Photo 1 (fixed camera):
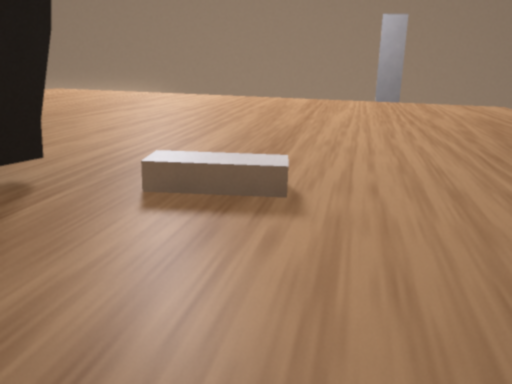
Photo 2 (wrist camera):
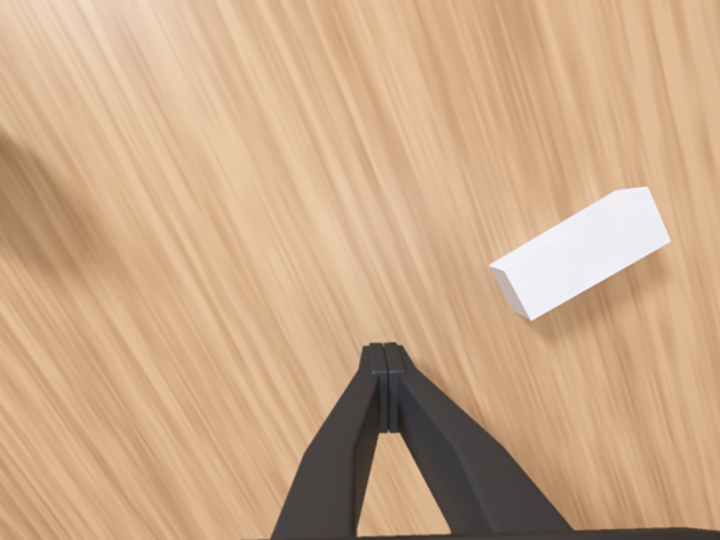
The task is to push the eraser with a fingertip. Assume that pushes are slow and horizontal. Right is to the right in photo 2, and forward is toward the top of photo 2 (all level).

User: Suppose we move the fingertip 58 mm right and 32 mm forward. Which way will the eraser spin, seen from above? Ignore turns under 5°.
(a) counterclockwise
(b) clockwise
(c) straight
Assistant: c

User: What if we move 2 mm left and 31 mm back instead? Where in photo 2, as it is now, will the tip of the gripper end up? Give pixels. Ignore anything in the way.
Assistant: (376, 432)
